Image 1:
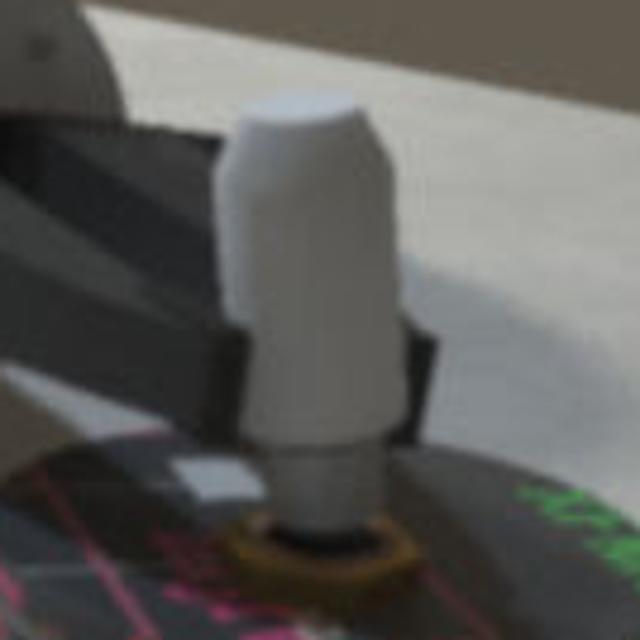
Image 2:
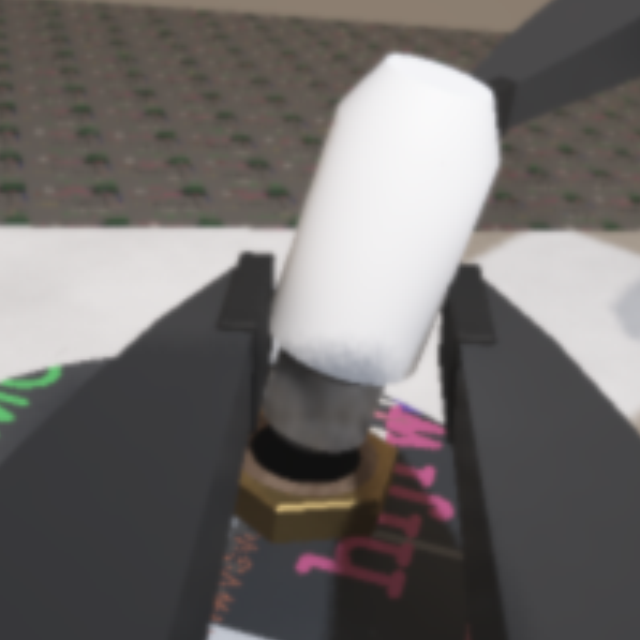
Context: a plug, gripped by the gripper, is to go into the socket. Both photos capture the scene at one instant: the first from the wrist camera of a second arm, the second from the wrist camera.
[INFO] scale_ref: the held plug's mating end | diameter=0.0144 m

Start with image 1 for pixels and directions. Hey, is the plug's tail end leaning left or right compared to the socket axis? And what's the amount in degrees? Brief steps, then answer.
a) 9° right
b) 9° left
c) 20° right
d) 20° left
Lower end at (327, 520)
30 mm back along its center line: (311, 281)
If it were straight, that would be at (353, 275)
The difference has a component of 40.2 px left
At about 8.76 px/mm, that's 40.2 / 8.76 = 4.6 mm
Its tail end leans asin(4.6 / 30) = 9° that way, so its lower end points right
Final answer: b
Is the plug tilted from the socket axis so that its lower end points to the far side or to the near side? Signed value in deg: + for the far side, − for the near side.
6
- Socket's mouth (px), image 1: (322, 537)
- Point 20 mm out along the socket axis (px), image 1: (338, 379)
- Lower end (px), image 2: (309, 429)
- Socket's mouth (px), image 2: (305, 451)
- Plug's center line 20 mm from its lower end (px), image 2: (357, 298)
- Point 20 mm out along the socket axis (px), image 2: (325, 313)
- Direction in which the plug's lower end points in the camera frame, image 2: [-0.32, 0.89, 0.32]
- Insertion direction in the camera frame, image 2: [-0.14, 0.94, 0.32]
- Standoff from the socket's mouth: 2.6 mm
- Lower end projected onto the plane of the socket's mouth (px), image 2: (306, 446)
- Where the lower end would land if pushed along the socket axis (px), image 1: (325, 540)
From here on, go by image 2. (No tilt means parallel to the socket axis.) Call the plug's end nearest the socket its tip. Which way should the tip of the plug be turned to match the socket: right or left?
Right
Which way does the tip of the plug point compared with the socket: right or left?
Left
